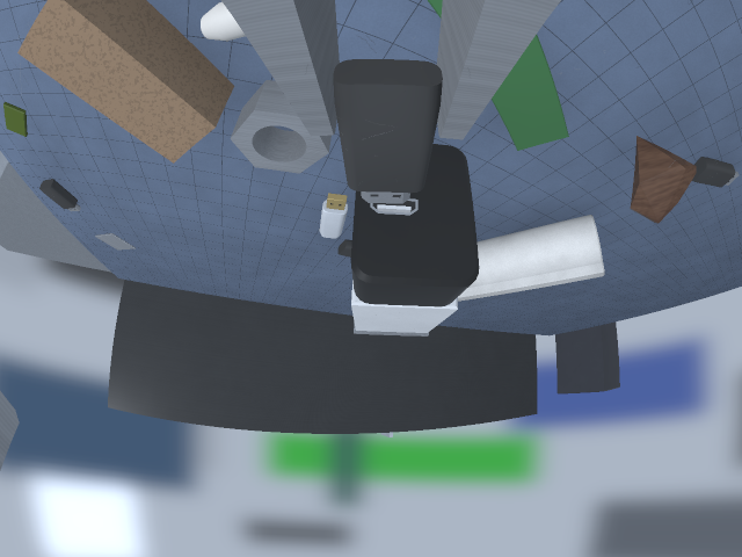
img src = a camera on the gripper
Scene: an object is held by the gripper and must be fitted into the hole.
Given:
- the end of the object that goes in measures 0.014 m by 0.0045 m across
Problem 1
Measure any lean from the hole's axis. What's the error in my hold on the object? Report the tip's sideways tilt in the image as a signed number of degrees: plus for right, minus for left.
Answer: 3°

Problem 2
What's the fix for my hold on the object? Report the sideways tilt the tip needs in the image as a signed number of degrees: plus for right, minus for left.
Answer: -3°

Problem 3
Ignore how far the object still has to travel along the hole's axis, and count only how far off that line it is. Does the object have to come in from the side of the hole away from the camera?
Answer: No

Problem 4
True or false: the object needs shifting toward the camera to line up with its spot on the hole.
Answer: False

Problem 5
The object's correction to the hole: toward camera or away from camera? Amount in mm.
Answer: Away from camera, 4.5 mm.

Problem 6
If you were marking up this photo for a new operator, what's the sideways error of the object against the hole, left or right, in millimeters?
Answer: Left, 3.1 mm
